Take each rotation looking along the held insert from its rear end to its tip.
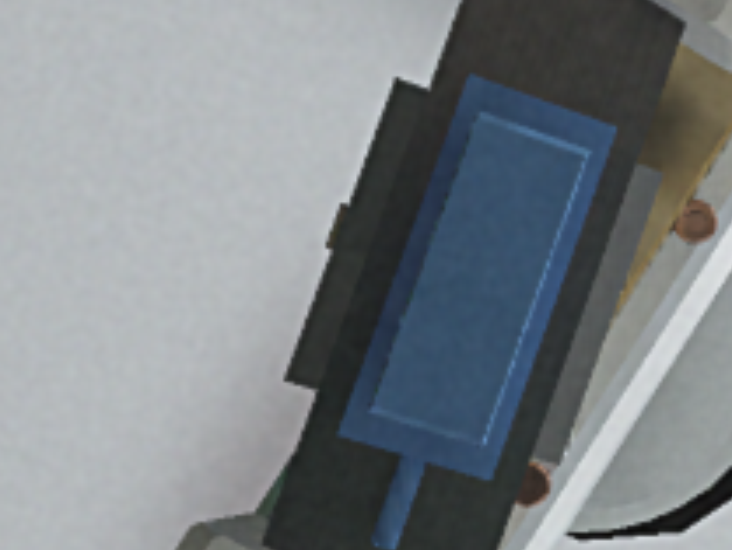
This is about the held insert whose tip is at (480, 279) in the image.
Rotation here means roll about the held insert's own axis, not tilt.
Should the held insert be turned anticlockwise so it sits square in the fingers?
yes
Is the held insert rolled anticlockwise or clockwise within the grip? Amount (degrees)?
clockwise, 13°
